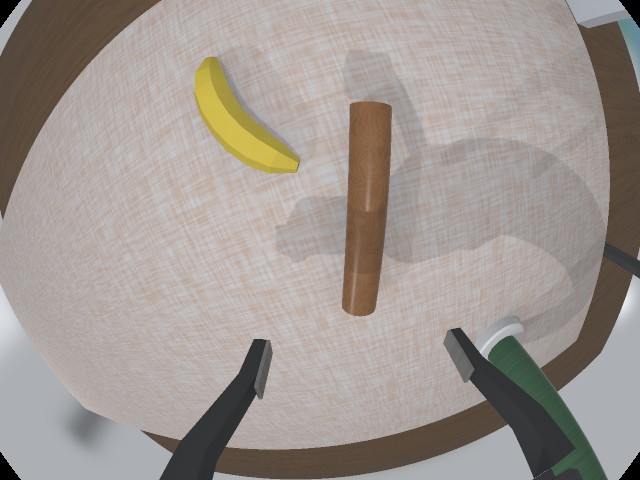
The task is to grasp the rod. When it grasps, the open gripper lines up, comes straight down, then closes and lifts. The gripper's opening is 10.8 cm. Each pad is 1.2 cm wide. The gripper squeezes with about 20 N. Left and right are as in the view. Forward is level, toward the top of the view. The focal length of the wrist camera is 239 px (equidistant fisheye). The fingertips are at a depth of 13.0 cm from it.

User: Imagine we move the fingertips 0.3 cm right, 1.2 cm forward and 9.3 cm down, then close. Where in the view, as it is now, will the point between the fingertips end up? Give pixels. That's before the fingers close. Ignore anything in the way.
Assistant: (352, 261)

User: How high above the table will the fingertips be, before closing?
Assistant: 1.1 cm

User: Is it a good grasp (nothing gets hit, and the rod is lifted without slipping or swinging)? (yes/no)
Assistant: yes
